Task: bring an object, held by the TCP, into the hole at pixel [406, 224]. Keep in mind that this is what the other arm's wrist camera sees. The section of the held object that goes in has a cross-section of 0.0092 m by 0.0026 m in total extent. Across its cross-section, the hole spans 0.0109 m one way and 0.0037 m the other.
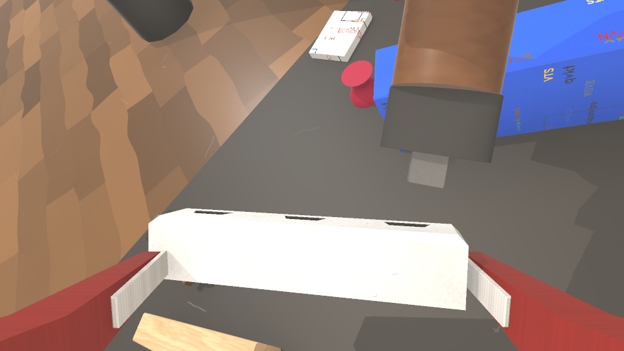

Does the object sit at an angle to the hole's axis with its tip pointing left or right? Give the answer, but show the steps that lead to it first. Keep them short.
Tip at (426, 184)
30 mm back along its center line: (453, 36)
If it were straight, that would be at (432, 35)
The difference has a component of 20.2 px right
At about 5.26 px/mm, that's 20.2 / 5.26 = 3.8 mm
Its back end leans asin(3.8 / 30) = 7° that way, so its tip points left
=> left
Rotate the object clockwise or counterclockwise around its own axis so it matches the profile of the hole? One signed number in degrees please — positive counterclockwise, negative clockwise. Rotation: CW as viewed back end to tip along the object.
16
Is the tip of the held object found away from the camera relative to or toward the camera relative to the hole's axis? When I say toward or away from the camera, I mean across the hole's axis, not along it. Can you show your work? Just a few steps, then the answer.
Tip at (426, 184), hole at (406, 224)
Gap along the axis ≈ 11.1 mm
Pushed straight in, it lands at (424, 238)
Its miss has a component of 12.5 px toward the camera
Scale that way ≈ 0.85 px/mm
Offset = 12.5 / 0.85 = 14.7 mm
=> toward
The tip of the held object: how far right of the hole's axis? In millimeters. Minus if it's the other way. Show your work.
Tip at (426, 184), hole at (406, 224)
Gap along the axis ≈ 11.1 mm
Pushed straight in, it lands at (424, 238)
Its miss has a component of 18.4 px right
Scale that way ≈ 4.57 px/mm
Offset = 18.4 / 4.57 = 4.0 mm
=> 4.0
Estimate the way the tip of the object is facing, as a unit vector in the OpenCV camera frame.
[-0.15, 0.98, 0.09]
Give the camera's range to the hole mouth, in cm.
10.0 cm
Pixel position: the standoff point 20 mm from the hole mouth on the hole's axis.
(409, 142)
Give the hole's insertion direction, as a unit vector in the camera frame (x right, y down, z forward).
[-0.02, 1.00, 0.06]
